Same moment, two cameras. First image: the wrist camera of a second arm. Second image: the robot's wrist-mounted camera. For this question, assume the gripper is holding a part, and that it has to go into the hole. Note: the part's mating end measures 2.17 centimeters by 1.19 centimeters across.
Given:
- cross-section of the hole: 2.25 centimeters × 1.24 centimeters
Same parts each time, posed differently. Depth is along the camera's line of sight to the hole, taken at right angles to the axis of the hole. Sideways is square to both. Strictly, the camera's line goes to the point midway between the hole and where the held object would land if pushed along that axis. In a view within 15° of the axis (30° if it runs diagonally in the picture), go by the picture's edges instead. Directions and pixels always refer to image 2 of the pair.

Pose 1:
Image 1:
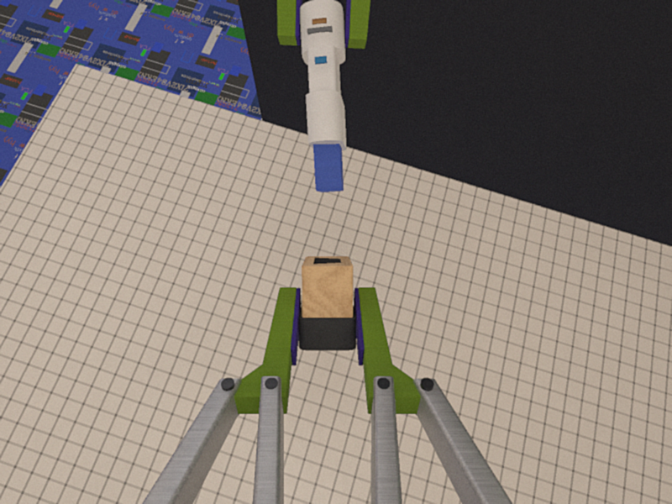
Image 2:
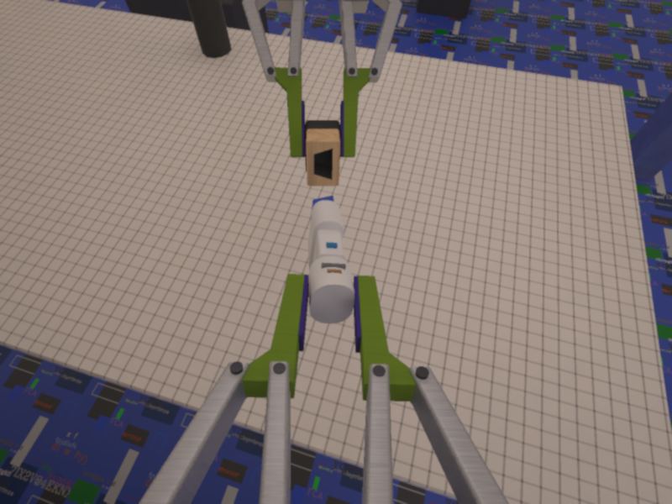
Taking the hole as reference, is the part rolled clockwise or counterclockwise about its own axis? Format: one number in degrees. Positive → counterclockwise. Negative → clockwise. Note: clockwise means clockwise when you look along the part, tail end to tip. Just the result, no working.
-7
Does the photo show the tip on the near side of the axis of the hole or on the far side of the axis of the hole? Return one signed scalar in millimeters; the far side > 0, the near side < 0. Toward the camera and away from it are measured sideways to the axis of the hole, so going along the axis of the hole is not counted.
15.0
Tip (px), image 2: (321, 209)
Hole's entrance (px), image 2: (323, 164)

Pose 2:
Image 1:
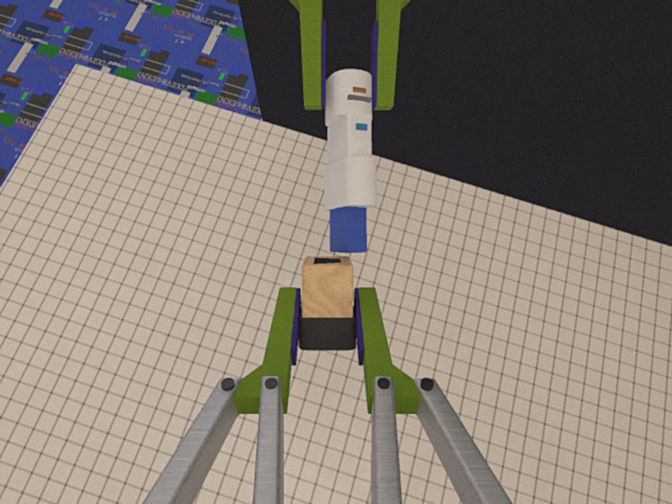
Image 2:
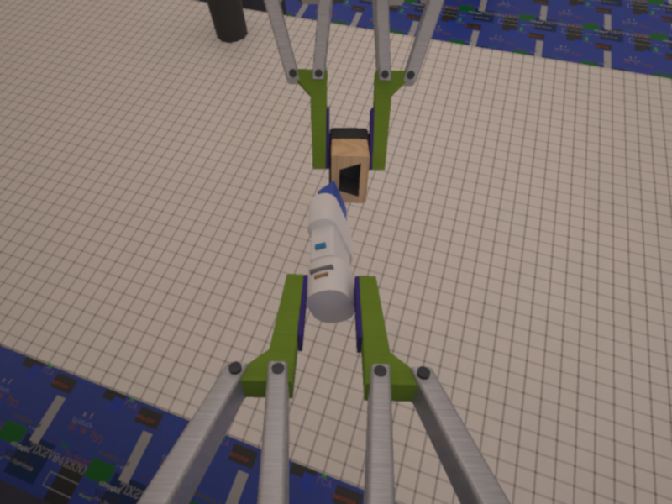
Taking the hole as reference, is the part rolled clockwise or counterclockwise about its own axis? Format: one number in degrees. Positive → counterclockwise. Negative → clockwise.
22
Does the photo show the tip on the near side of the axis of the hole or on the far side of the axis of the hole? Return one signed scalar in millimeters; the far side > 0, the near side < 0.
9.0
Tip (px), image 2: (331, 196)
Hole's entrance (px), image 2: (349, 180)

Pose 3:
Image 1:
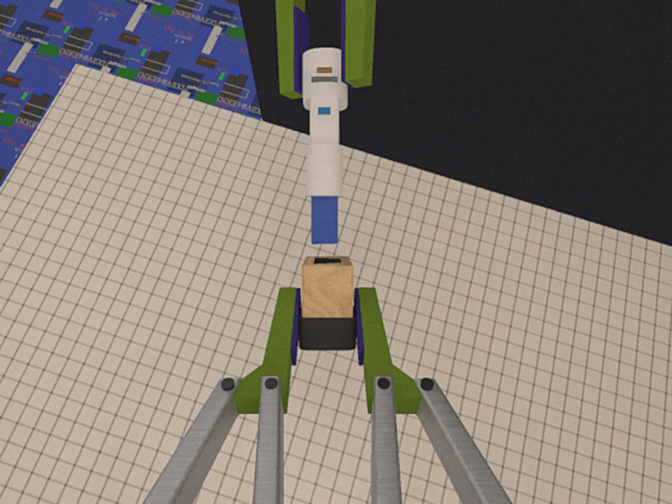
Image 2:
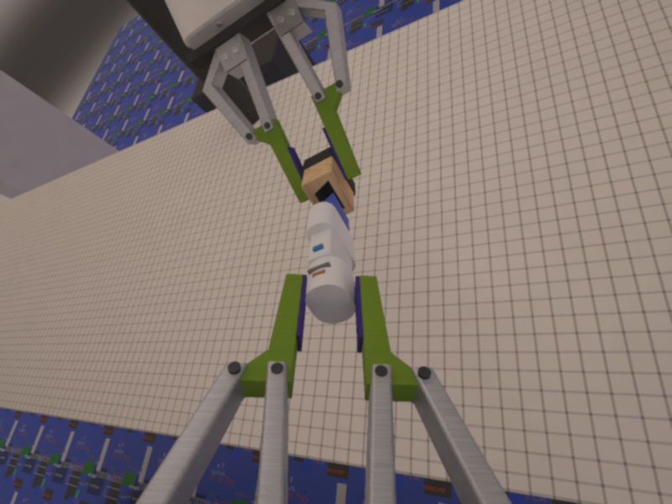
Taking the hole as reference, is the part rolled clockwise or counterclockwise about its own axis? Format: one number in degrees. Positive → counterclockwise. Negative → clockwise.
-2
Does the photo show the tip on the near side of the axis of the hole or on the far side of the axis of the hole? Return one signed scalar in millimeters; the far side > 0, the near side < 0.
3.2
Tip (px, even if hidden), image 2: (332, 209)
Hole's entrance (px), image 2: (328, 198)

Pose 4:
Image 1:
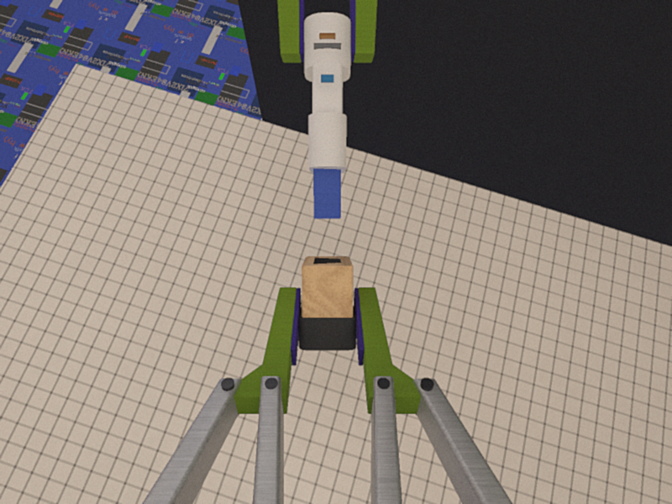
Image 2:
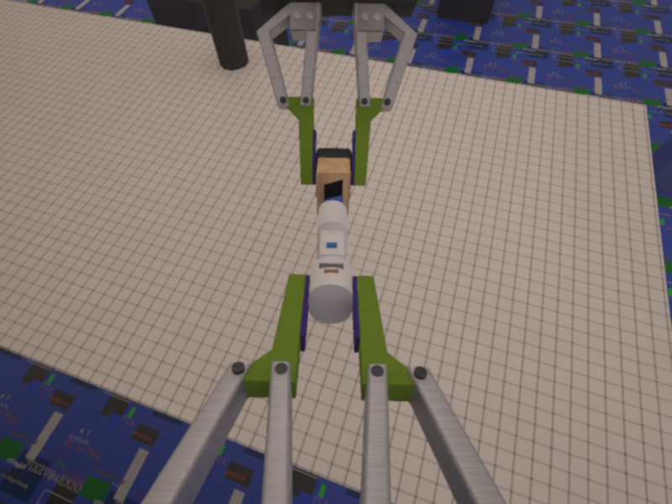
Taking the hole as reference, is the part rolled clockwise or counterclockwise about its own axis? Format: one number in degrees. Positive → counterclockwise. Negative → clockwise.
0
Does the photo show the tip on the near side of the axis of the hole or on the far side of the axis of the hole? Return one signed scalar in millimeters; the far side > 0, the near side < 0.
0.0
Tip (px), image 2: (332, 209)
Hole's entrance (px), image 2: (333, 194)

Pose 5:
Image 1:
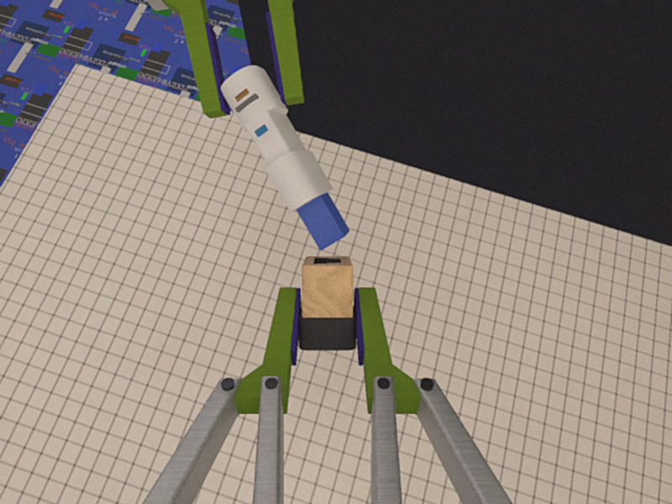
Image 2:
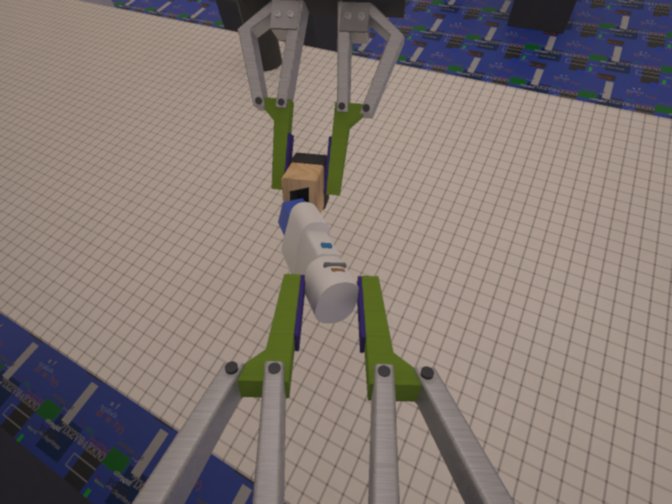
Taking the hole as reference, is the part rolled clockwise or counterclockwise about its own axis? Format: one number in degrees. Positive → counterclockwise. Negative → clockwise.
-16
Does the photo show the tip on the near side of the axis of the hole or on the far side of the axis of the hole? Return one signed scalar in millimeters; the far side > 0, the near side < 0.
4.2
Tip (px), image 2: (289, 212)
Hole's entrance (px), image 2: (299, 202)

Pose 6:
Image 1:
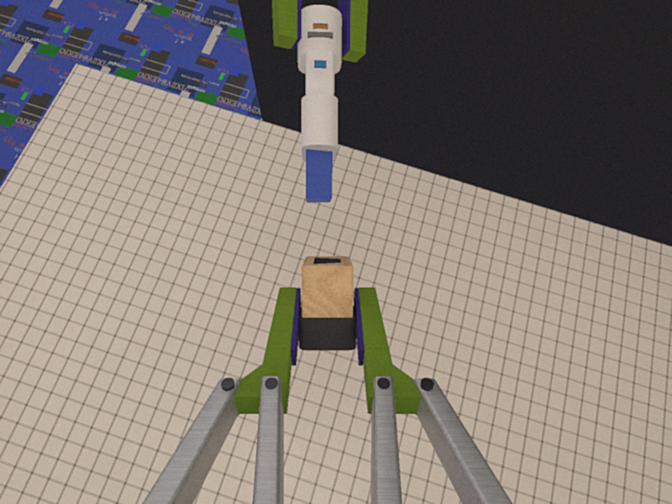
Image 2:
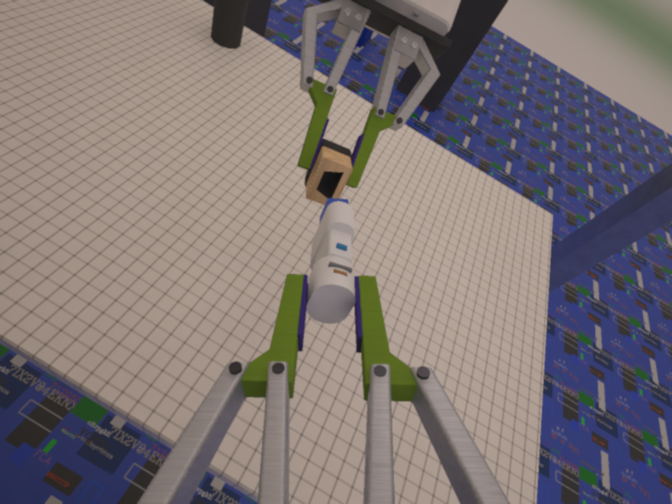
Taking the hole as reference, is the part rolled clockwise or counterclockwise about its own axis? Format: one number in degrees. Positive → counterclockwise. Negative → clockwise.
2
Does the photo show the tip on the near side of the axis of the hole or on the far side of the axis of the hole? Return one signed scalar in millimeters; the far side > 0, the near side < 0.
5.9
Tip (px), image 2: (332, 209)
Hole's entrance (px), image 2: (328, 183)
